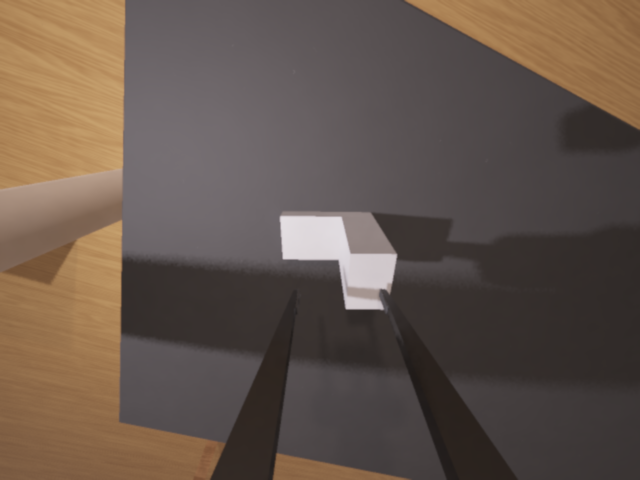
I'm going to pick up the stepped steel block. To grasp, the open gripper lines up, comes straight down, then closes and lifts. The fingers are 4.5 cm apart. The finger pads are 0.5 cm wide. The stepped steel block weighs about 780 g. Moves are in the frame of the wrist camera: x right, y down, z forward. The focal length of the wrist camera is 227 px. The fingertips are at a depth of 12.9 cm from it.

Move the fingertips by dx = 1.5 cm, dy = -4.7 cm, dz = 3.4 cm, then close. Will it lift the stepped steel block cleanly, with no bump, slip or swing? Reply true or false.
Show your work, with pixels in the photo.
Open fingertips: [325, 215] and [387, 215]
Their height above the table: 2.9 cm
Way in: clear.
Between the pads: nothing. They close 0.4 cm to the side of it.
Answer: false

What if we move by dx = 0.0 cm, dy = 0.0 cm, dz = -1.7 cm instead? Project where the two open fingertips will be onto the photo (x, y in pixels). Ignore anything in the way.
[297, 299] and [388, 299]

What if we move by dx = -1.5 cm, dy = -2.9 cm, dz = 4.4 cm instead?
[285, 240] and [344, 240]
